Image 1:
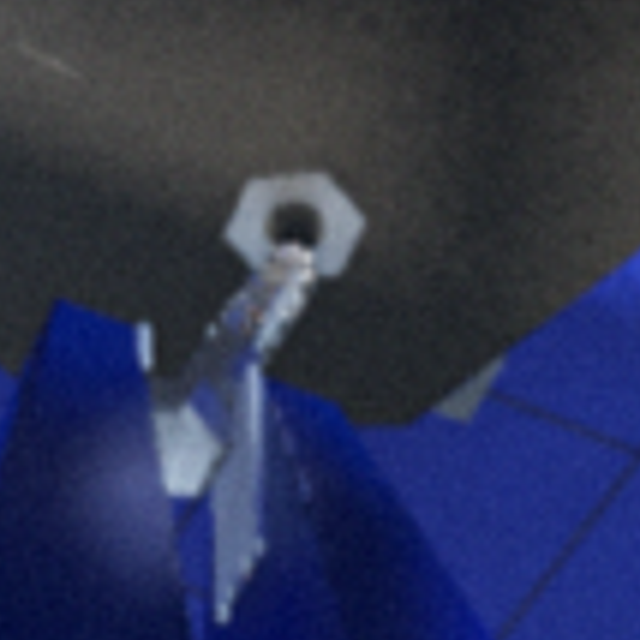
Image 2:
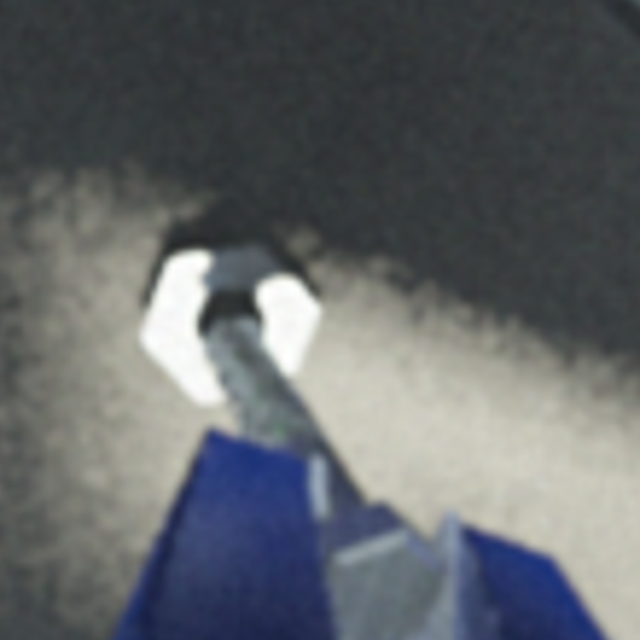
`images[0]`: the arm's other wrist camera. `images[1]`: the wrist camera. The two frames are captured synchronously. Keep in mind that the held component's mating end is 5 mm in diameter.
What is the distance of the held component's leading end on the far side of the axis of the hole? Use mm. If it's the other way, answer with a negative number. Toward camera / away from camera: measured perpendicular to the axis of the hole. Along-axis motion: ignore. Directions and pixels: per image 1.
0.5
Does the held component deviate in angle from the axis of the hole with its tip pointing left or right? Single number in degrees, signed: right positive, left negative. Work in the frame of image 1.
17
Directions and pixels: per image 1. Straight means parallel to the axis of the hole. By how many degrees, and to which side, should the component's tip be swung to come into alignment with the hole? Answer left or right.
17 degrees, left
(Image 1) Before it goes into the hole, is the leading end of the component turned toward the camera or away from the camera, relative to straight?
away
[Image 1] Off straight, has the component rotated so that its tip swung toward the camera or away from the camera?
Away from the camera
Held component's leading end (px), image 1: (291, 269)
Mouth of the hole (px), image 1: (294, 227)
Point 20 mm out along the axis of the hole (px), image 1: (293, 363)
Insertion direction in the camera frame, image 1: [0.05, -0.55, 0.83]
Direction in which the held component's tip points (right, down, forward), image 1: [0.33, -0.41, 0.85]
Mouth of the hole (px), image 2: (230, 324)
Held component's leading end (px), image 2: (232, 348)
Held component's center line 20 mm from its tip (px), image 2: (320, 495)
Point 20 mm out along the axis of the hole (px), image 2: (225, 434)
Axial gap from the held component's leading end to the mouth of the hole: 5.9 mm
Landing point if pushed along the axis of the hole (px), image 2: (233, 317)
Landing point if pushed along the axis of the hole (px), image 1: (292, 232)
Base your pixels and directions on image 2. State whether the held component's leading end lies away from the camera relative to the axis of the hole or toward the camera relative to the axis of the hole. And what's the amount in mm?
0.5 mm toward
